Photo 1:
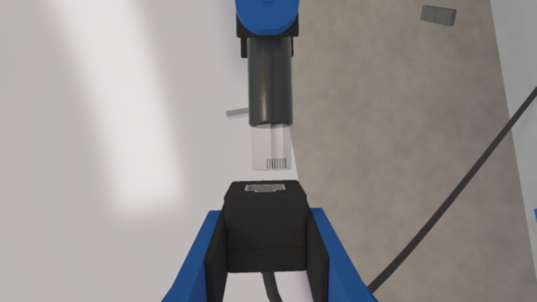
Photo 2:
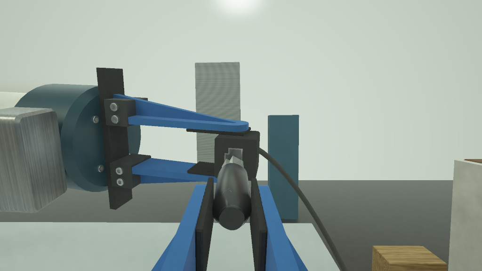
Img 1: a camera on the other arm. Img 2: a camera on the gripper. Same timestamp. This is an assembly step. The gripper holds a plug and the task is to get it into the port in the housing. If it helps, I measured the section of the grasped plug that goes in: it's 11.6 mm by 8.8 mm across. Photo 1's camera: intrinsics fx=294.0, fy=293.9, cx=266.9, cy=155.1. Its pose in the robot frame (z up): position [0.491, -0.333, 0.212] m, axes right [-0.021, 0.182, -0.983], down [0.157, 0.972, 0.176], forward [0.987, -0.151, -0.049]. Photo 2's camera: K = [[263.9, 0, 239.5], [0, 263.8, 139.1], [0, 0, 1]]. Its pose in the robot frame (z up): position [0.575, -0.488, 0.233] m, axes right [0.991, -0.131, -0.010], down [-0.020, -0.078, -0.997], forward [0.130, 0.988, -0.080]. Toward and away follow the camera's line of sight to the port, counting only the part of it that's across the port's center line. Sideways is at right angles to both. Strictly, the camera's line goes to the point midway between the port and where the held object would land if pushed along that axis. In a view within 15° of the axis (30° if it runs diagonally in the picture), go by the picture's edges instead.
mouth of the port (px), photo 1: (265, 187)
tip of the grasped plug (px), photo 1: (272, 170)
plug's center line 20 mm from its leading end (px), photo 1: (270, 111)
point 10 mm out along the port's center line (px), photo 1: (264, 158)
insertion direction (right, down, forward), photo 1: [0.02, 0.99, 0.11]
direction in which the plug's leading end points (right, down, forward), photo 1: [0.02, 1.00, -0.05]
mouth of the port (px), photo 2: (235, 159)
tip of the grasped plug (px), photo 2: (232, 166)
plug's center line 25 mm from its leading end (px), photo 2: (232, 184)
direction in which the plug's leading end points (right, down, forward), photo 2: [-0.02, -0.24, 0.97]
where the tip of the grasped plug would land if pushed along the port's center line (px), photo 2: (234, 163)
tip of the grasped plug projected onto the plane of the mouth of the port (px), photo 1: (272, 187)
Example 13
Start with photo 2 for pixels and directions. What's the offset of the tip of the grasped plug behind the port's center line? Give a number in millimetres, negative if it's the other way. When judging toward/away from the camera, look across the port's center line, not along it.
2.4
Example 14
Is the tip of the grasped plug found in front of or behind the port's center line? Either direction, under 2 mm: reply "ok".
behind
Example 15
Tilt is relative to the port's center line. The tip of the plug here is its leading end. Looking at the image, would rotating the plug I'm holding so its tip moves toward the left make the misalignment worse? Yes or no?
Yes
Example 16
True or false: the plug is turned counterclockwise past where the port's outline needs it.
False
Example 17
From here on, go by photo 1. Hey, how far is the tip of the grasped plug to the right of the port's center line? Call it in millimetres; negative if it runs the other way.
2.5
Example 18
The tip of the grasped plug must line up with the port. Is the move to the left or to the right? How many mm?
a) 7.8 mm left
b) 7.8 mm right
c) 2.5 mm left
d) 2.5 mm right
c
